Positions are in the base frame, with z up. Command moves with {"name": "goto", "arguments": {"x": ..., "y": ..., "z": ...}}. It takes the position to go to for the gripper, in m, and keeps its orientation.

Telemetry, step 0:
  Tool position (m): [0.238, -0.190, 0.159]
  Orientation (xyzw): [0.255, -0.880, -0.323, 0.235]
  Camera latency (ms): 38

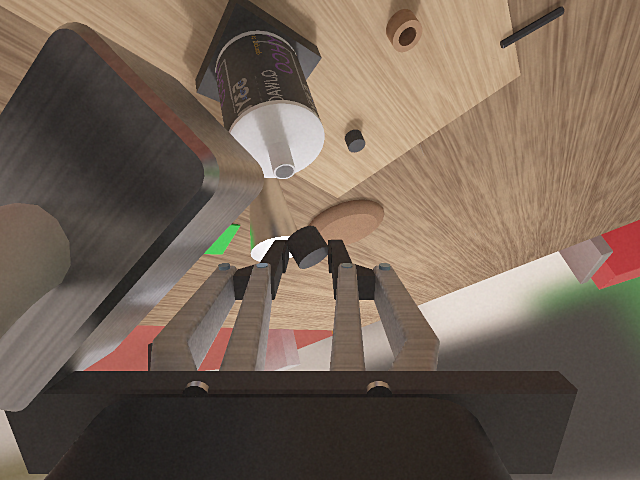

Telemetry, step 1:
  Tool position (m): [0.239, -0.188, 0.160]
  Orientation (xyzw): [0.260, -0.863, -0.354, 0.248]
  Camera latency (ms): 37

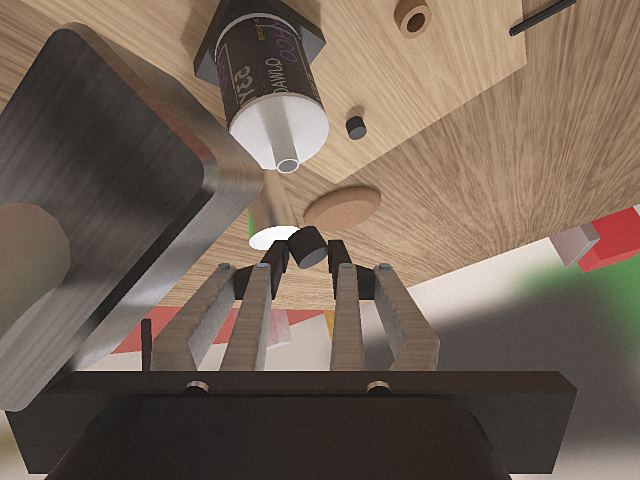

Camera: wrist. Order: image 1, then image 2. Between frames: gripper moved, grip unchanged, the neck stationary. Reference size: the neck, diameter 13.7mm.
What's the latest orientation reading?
[0.260, -0.863, -0.354, 0.248]
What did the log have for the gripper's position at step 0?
[0.238, -0.190, 0.159]
